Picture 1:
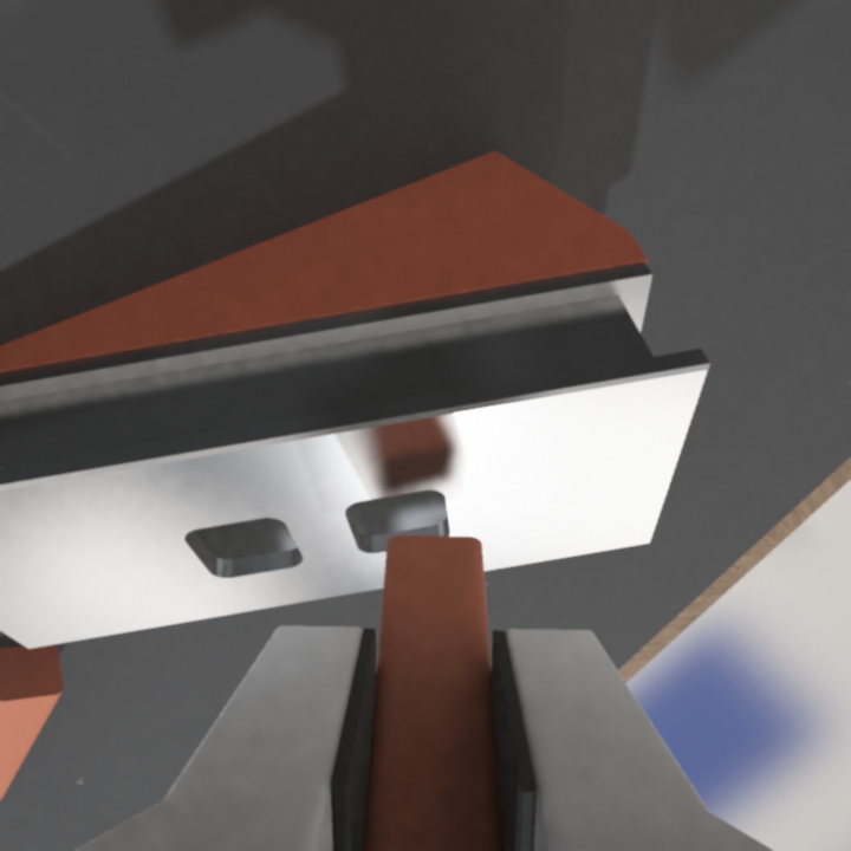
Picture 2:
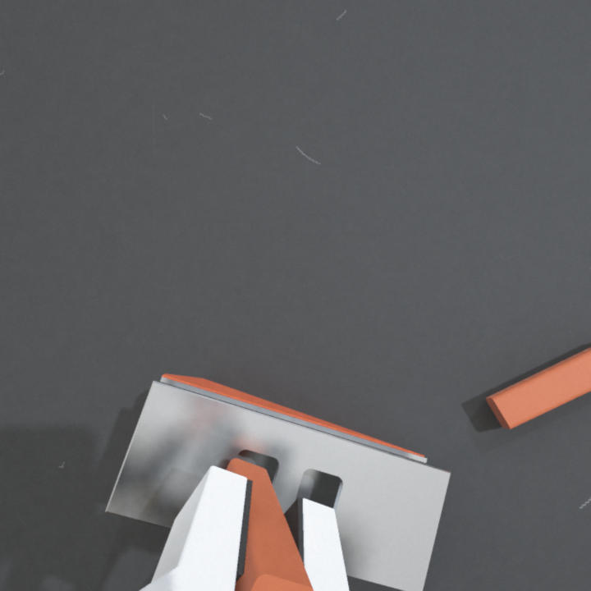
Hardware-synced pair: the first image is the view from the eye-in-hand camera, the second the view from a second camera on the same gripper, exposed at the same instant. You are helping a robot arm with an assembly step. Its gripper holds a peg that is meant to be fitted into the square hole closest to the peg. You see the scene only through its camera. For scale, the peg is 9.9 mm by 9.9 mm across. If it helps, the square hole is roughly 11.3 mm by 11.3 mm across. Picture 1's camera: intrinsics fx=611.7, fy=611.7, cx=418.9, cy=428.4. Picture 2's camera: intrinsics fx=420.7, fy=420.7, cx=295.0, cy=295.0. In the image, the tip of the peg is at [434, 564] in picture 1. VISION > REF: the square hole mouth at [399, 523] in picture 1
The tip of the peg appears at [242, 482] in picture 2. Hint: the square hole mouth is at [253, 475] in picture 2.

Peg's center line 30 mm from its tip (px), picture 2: [263, 565]
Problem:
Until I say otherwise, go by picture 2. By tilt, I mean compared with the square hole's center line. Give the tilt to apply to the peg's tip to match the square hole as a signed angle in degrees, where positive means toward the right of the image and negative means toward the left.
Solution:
+3°
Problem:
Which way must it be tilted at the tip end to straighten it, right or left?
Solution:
right
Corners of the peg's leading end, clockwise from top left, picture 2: [232, 456], [269, 470], [251, 508], [214, 495]
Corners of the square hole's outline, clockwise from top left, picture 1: [341, 504], [444, 486], [451, 540], [360, 555]
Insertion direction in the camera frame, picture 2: [-0.16, 0.12, 0.98]
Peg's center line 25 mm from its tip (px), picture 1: [432, 834]
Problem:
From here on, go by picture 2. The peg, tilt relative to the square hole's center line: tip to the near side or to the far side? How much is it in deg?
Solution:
Near side, 10°
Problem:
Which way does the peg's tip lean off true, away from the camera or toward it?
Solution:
Toward
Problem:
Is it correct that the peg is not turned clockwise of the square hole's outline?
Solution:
No
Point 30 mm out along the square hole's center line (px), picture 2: [264, 523]
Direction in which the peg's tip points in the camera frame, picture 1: [0.02, -0.67, 0.74]
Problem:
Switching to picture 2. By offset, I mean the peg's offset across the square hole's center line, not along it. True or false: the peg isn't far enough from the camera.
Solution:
True
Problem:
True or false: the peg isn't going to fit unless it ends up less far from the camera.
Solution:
False
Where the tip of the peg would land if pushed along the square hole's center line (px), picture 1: [426, 515]
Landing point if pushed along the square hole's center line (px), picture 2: [241, 474]
